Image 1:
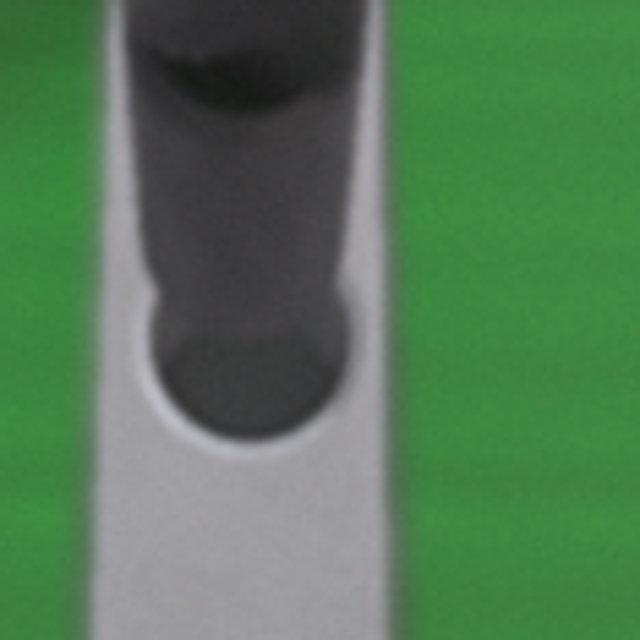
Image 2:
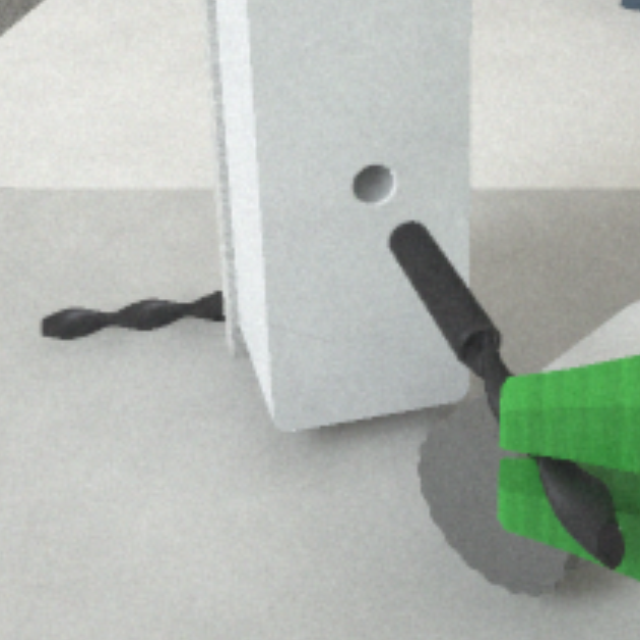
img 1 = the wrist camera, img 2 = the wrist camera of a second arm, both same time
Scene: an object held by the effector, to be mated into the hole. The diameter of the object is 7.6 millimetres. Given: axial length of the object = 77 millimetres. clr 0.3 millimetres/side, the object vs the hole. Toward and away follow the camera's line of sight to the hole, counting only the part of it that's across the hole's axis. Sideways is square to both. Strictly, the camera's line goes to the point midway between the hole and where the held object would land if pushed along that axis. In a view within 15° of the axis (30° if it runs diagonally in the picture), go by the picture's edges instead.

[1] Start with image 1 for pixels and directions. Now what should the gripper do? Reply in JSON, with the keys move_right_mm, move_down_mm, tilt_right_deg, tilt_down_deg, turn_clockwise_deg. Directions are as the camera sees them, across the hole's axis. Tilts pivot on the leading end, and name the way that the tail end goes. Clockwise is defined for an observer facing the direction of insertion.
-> {"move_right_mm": 0.3, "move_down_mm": 0.0, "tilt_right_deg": 0, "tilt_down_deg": 0, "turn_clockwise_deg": 0}

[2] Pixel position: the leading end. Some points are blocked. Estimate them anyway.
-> (242, 235)

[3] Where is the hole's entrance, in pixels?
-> (249, 334)

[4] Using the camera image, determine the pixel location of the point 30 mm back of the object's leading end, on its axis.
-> (244, 50)

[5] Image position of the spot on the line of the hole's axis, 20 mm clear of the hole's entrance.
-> (252, 237)

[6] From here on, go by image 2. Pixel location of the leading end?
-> (407, 238)

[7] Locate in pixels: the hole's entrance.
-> (374, 185)

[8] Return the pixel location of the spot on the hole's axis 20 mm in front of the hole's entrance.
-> (406, 235)

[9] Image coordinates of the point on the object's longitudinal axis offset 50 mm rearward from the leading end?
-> (520, 408)

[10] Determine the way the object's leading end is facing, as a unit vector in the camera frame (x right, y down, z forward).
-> [-0.20, -0.36, 0.91]

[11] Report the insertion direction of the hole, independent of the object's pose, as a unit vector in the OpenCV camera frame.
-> [-0.19, -0.36, 0.91]

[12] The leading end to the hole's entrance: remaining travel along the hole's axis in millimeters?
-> 21 mm

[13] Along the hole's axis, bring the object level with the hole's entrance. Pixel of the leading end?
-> (374, 187)

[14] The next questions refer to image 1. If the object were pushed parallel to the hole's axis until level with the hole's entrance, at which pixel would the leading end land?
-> (241, 335)
